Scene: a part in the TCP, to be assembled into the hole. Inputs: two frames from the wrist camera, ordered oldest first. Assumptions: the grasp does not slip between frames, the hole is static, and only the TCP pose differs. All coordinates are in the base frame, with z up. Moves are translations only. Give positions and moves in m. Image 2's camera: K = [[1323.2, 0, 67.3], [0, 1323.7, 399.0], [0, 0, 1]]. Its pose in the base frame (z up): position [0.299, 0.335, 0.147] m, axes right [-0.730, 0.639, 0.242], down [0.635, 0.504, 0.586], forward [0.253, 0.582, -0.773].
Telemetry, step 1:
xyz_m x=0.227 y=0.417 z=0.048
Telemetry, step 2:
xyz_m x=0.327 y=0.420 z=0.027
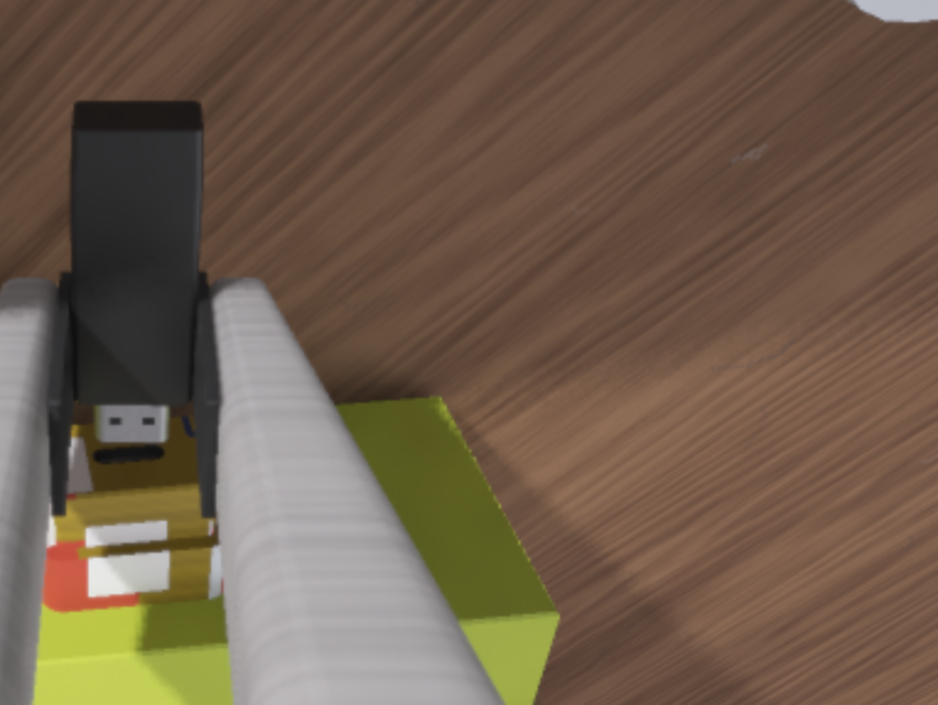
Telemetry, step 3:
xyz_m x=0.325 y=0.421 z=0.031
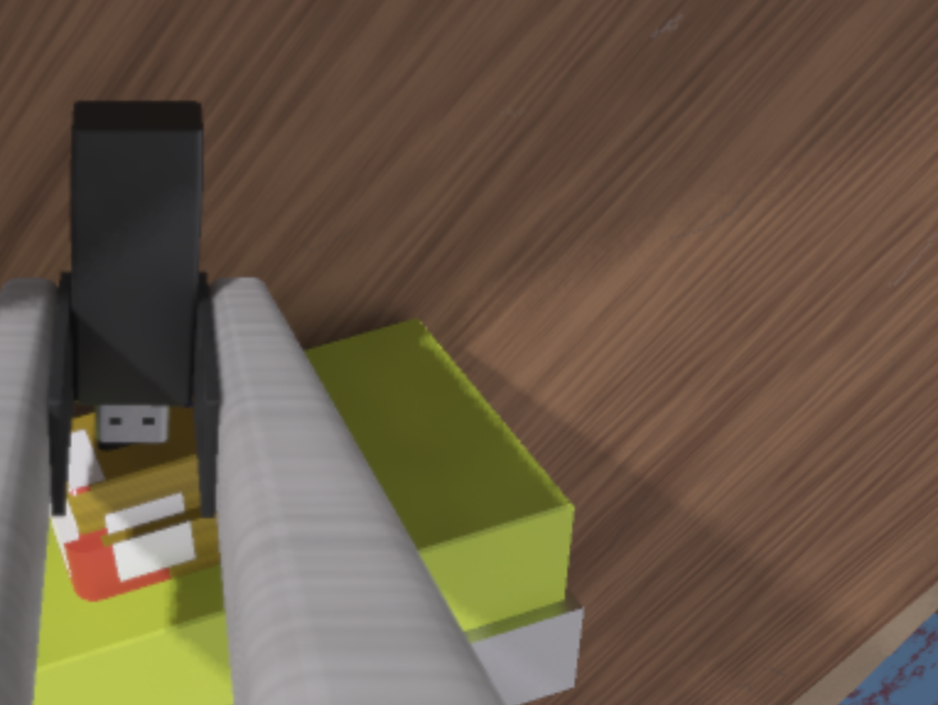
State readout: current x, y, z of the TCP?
x=0.325 y=0.421 z=0.031
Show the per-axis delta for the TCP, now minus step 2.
x=-0.002 y=0.001 z=0.004
